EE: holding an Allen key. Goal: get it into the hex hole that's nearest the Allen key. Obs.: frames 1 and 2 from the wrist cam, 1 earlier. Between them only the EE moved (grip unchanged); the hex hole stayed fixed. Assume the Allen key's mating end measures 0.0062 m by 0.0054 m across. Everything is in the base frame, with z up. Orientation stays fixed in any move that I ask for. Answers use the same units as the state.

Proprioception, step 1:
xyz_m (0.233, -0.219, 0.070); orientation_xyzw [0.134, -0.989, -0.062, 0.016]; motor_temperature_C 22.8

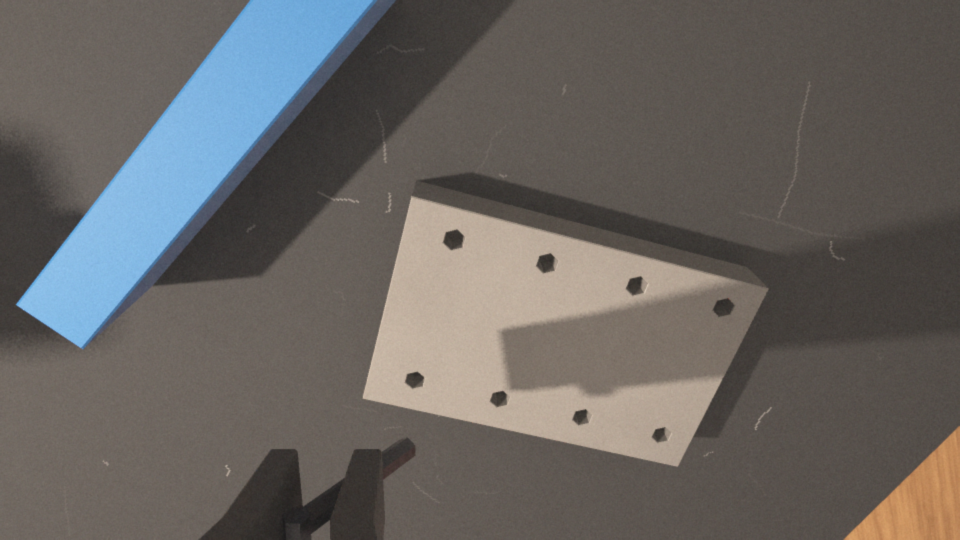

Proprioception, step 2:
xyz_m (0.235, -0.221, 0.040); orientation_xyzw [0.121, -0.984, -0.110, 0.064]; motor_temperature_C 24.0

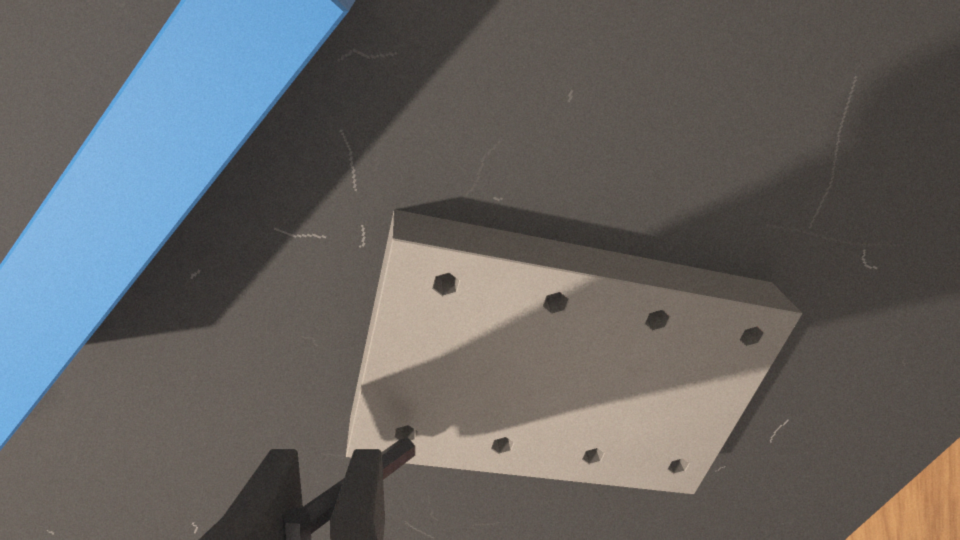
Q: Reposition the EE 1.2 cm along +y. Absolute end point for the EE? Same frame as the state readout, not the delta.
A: (0.235, -0.209, 0.040)
